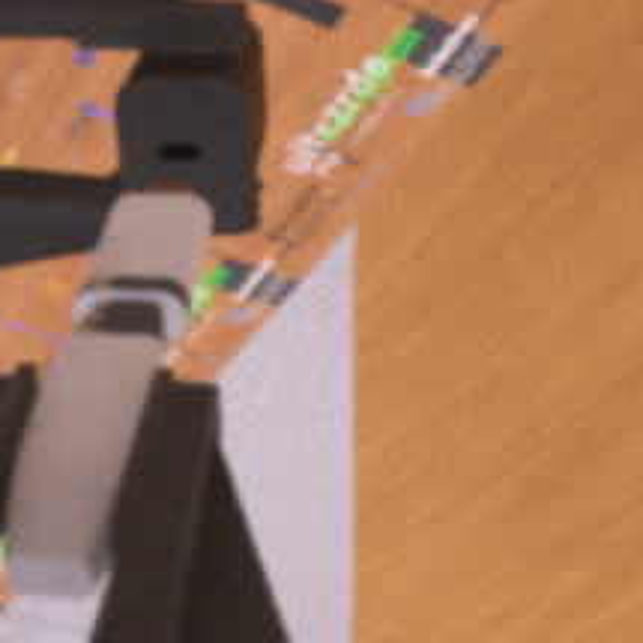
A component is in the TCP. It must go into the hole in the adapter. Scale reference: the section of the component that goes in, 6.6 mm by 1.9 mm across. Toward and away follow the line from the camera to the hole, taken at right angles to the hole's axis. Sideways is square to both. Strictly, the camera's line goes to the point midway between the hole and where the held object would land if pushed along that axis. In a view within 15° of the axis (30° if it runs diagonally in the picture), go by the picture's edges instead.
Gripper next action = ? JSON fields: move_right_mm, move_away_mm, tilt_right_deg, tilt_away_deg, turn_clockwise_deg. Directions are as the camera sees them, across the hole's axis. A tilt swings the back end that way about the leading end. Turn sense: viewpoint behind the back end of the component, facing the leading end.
{"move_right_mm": -0.8, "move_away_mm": -1.9, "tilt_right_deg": -1, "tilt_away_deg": -4, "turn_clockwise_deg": -2}
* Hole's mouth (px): (180, 152)
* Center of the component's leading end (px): (172, 187)
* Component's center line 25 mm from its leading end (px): (143, 273)
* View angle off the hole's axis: 22°
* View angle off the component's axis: 27°
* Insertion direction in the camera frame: [-0.01, -0.30, 0.95]
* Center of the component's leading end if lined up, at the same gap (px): (171, 174)
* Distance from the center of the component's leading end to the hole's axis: 0.0020 m
